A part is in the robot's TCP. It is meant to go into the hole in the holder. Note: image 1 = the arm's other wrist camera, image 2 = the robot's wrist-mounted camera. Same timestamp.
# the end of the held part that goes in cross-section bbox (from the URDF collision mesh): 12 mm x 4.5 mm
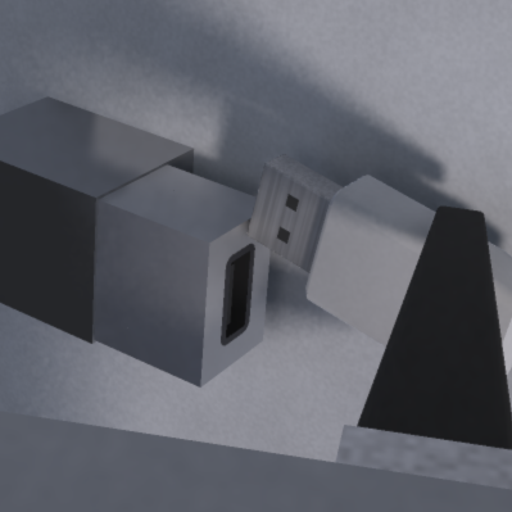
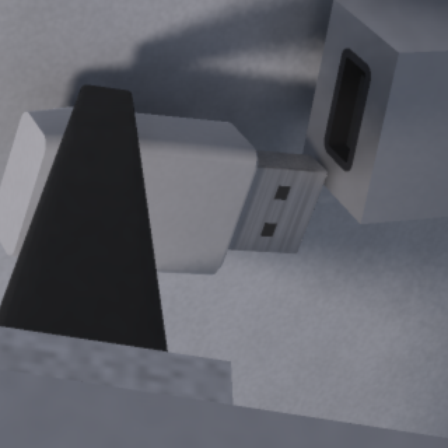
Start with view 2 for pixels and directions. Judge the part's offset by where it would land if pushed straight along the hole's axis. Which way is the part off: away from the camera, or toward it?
away
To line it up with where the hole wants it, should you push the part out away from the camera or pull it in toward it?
Pull in
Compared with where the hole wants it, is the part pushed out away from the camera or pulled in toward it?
Pushed out
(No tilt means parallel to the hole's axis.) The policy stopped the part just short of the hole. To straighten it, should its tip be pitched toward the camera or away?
Its tip should be pitched toward the camera.
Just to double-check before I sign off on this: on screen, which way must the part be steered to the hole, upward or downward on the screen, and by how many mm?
Upward, 11.2 mm
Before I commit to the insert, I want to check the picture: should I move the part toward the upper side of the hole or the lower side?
Move it toward the upper side in the picture.
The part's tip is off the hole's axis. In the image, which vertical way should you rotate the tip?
Up
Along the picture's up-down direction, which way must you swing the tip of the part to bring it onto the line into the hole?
Upward
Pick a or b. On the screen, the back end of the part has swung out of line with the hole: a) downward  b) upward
b
